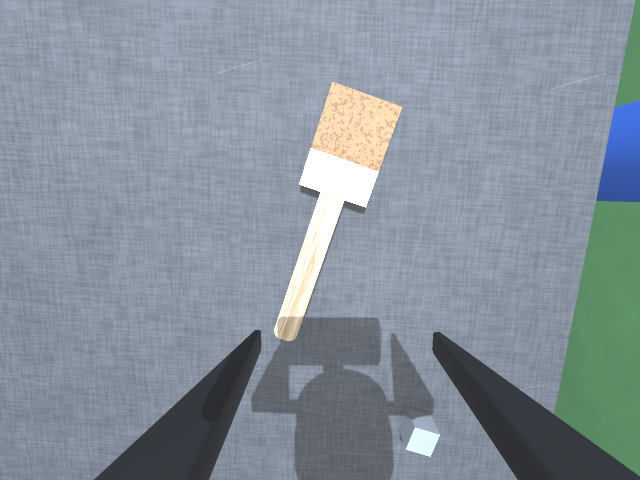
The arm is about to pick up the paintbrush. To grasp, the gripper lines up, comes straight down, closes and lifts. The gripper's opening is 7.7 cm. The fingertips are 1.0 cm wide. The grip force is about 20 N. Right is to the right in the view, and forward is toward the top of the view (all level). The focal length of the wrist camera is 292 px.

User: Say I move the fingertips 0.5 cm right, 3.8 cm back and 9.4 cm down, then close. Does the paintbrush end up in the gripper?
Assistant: No.
